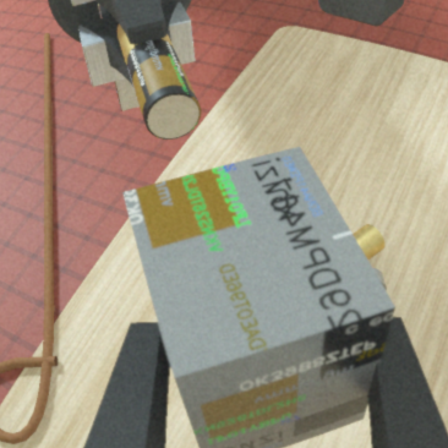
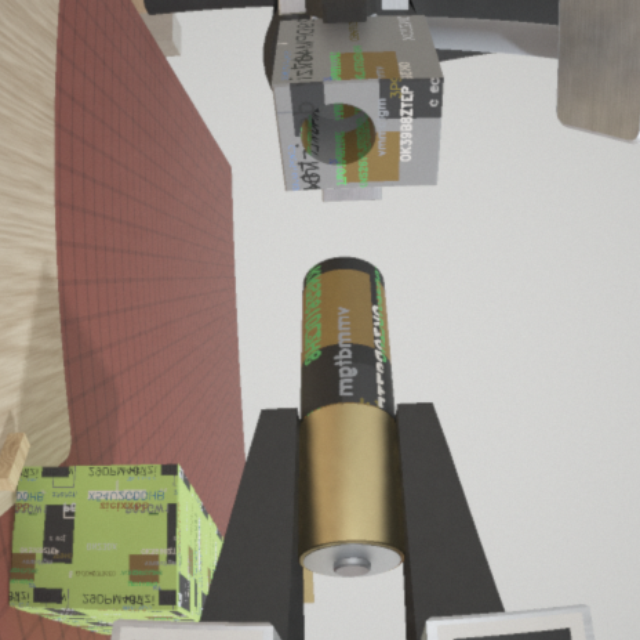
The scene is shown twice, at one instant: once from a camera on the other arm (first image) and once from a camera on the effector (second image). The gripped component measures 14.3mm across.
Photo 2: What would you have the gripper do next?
It's lined up and straight, so slide it straight in.
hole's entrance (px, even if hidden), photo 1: (228, 255)
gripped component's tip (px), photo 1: (173, 117)
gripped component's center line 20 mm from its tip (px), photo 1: (157, 76)
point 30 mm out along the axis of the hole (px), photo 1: (189, 158)
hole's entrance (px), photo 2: (338, 135)
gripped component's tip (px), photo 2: (343, 284)
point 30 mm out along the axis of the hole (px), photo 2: (340, 221)
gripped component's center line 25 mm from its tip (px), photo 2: (347, 404)
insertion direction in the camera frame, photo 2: [-0.02, -0.81, 0.59]
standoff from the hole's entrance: 46.7 mm
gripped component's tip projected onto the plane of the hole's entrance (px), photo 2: (339, 135)
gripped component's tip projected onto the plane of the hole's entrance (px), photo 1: (228, 254)
